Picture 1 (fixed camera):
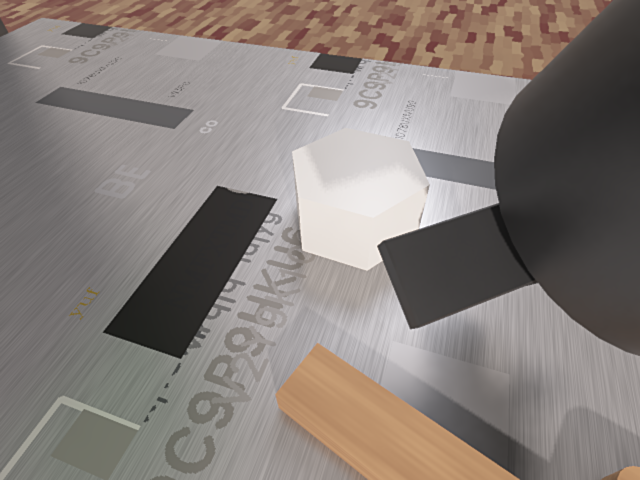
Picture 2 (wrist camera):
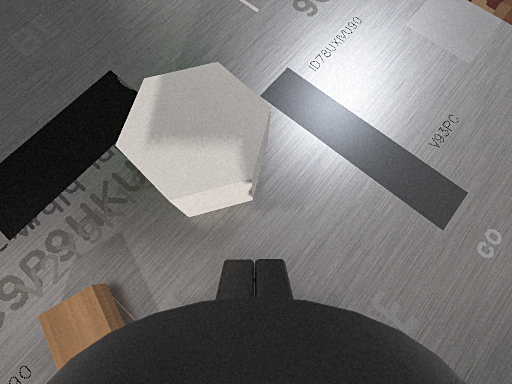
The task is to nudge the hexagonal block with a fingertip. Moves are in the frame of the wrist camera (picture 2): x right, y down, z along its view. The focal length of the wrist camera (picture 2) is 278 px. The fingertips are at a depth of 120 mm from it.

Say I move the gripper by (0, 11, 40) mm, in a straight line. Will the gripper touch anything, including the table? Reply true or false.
true
